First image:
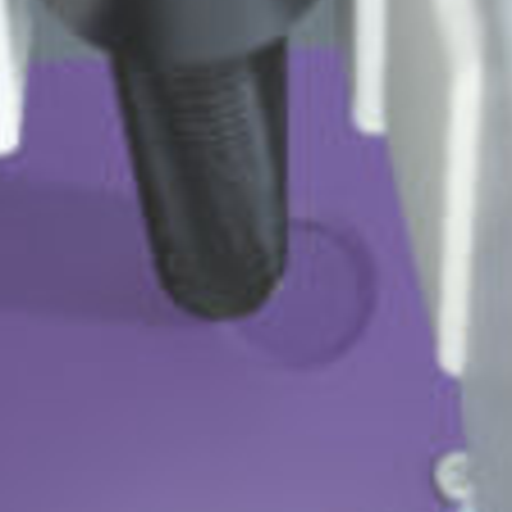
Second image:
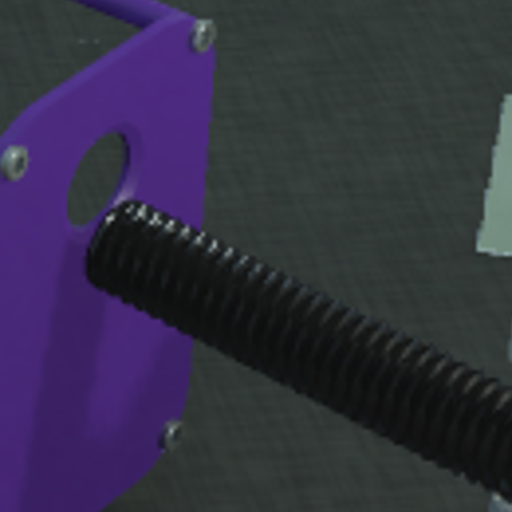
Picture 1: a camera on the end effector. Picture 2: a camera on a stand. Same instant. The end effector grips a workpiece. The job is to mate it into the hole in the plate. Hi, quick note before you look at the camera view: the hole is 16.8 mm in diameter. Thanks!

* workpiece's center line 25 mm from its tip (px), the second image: [247, 310]
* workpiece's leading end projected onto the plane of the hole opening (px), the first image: [222, 267]
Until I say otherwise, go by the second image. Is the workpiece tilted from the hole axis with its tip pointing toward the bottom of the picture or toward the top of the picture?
up
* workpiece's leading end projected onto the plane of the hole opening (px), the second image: [92, 232]
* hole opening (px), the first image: [291, 283]
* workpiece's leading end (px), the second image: [112, 241]
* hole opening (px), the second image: [104, 183]
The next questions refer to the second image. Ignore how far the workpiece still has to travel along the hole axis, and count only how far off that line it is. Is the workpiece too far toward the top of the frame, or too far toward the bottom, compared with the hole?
Too far toward the bottom
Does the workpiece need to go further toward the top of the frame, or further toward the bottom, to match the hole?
Further toward the top
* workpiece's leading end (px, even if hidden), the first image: [222, 257]
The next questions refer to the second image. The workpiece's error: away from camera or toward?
Away from the camera.
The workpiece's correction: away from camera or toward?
Toward the camera.
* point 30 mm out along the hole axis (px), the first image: [302, 195]
